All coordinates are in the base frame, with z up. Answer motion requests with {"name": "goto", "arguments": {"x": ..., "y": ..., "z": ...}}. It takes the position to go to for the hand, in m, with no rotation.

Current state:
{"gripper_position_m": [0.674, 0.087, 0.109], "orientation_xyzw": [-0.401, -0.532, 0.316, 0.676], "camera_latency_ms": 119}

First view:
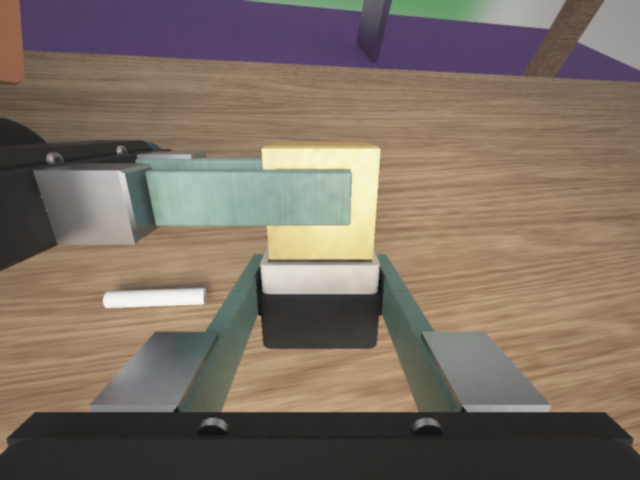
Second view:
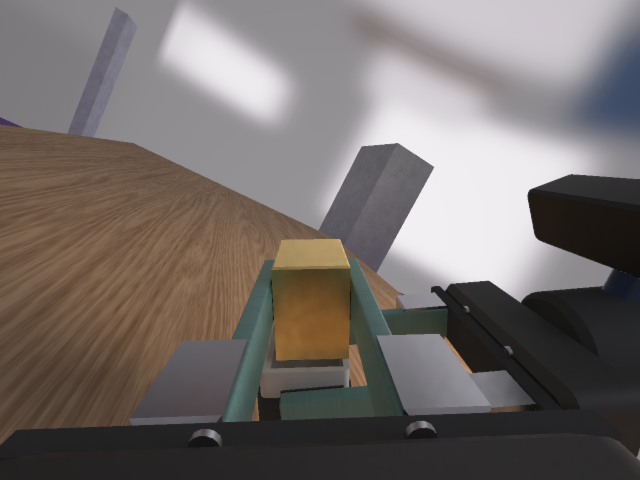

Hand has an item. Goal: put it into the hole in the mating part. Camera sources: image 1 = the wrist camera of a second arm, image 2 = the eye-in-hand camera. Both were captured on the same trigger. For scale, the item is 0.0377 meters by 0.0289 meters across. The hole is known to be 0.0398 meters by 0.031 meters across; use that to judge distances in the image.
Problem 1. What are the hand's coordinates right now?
[0.674, 0.087, 0.109]
